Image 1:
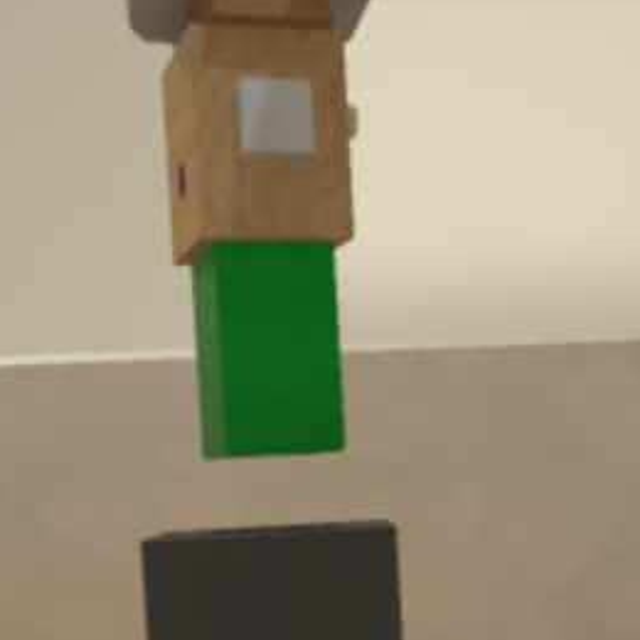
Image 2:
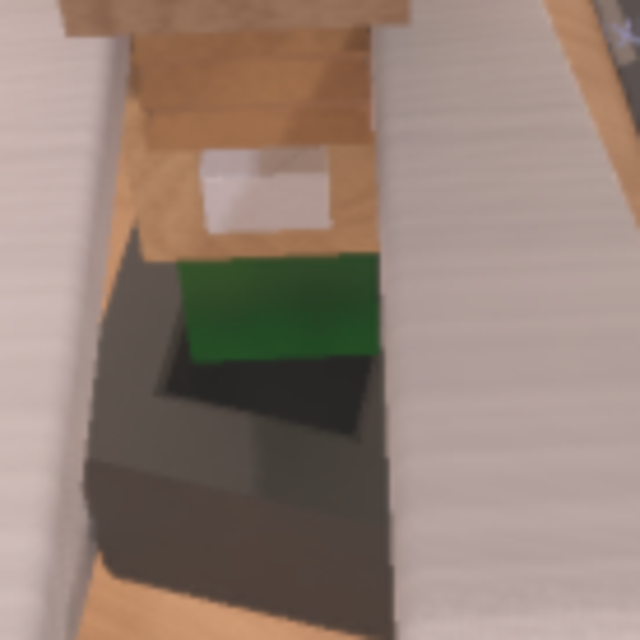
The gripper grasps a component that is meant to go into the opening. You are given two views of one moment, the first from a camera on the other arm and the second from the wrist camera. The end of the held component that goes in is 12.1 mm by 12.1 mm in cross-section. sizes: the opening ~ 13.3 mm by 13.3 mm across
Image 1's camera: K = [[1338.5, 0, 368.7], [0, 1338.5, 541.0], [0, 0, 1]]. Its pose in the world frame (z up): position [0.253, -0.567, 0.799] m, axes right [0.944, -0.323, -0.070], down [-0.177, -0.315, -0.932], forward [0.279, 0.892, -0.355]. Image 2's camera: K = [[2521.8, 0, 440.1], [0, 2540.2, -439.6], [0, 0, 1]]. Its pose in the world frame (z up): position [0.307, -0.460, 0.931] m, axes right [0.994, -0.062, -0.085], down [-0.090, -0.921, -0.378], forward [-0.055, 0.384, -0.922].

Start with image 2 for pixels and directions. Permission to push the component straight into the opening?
Not yet. Turn the component 15.6 degrees clockwise, as seen from its rear end. Then slide it straight in.
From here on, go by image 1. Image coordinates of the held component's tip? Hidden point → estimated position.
[272, 455]
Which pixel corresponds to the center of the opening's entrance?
[272, 529]
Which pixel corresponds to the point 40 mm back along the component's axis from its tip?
[249, 59]
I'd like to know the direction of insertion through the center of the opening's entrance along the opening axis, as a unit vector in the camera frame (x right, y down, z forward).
[0.06, 1.00, 0.05]
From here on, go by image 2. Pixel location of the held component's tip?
[285, 272]
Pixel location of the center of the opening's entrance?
[283, 318]
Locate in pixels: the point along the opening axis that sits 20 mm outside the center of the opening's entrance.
[271, 188]
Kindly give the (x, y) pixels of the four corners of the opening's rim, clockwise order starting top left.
[217, 209], [399, 249], [354, 433], [163, 389]
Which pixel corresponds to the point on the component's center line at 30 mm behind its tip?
[266, 52]
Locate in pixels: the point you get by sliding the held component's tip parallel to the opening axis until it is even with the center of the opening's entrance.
[289, 318]
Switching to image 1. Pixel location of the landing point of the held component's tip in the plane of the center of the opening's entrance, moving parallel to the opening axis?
[276, 529]
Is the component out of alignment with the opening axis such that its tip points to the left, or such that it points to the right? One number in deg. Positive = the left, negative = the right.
0.1
